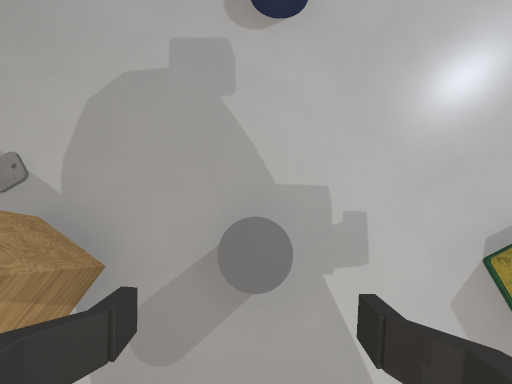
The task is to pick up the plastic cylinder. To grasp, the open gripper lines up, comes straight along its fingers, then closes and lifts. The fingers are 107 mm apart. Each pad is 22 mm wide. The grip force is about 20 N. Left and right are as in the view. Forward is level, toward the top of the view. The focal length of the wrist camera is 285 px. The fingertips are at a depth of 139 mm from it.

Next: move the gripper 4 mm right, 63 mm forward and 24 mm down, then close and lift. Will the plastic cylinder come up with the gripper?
No

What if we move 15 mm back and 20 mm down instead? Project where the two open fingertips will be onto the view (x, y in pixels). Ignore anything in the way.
(149, 330) and (345, 336)

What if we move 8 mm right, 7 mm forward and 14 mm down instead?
(163, 291) and (361, 297)
